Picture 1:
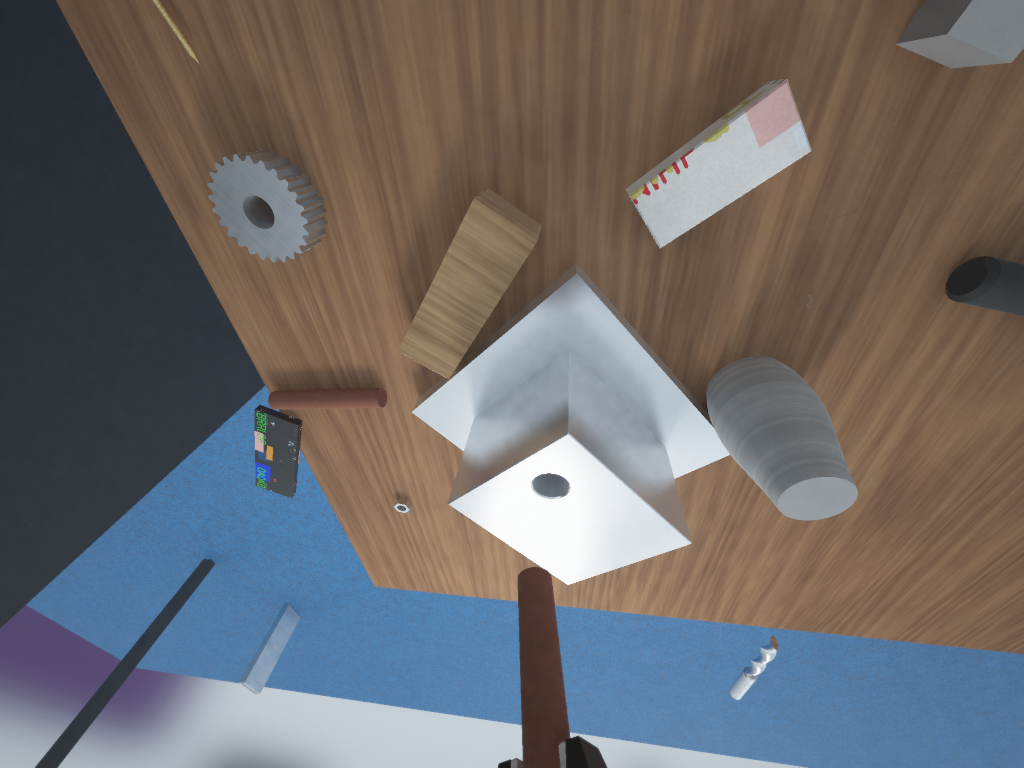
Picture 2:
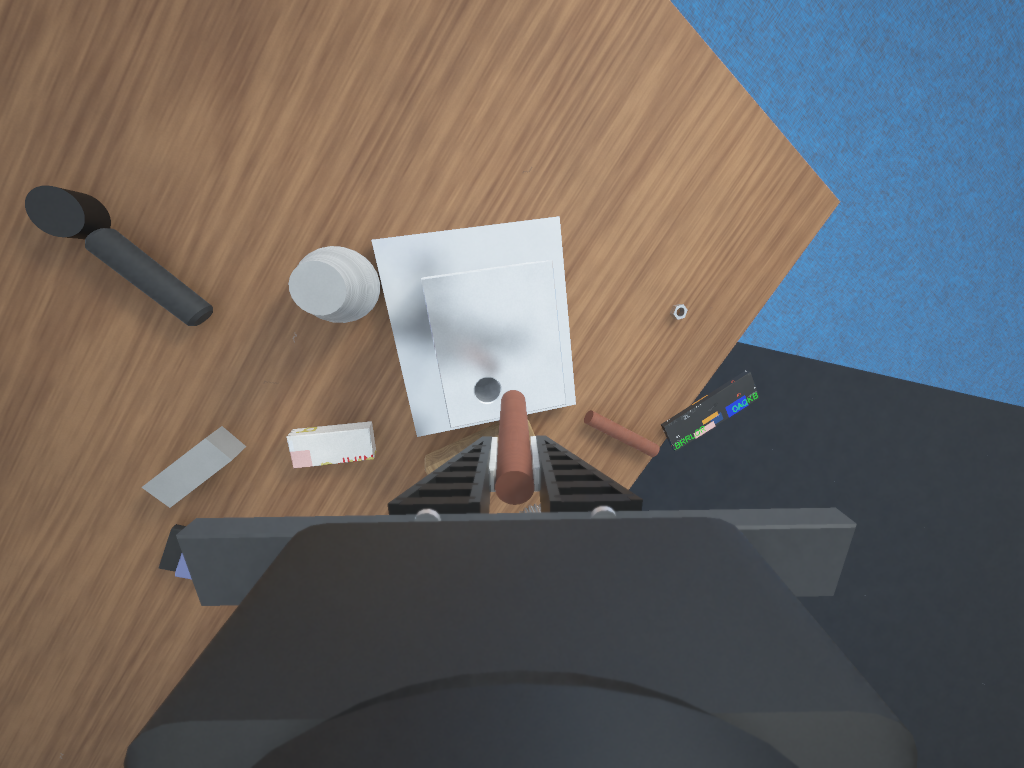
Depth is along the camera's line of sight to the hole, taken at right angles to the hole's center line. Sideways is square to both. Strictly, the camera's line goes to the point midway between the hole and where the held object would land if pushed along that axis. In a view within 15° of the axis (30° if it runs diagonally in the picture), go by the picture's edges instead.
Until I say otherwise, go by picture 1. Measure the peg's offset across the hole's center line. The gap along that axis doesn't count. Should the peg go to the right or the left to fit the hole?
It should go to the right.
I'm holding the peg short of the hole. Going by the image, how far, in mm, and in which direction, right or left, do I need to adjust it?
3.3 mm, right
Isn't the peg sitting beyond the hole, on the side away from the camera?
Yes
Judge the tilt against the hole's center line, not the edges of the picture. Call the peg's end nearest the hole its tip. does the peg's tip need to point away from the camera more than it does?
no
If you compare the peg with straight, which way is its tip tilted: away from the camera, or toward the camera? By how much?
Away from the camera, 9 degrees
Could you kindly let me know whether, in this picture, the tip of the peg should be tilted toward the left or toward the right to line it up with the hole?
The tip should be tilted toward the right.
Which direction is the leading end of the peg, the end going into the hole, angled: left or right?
left
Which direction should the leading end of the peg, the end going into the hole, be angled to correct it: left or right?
right
